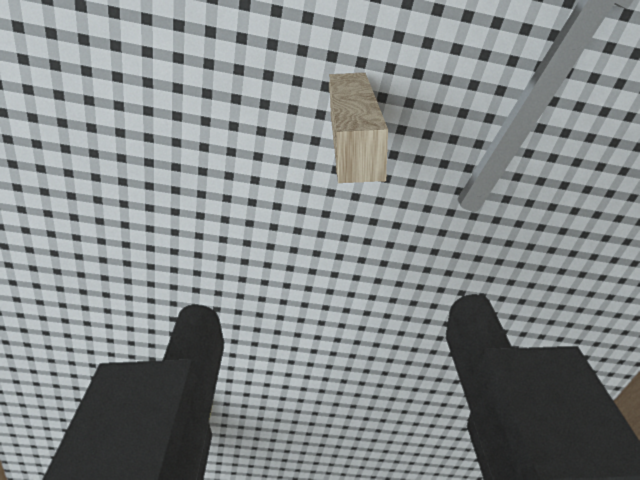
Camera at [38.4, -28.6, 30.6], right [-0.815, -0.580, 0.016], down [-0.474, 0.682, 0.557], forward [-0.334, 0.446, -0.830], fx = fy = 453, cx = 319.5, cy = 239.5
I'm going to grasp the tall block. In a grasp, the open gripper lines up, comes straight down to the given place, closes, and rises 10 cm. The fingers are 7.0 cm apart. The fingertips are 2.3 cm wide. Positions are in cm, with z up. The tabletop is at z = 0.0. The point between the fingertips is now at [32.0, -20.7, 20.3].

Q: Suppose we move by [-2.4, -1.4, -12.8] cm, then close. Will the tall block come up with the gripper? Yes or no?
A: Yes
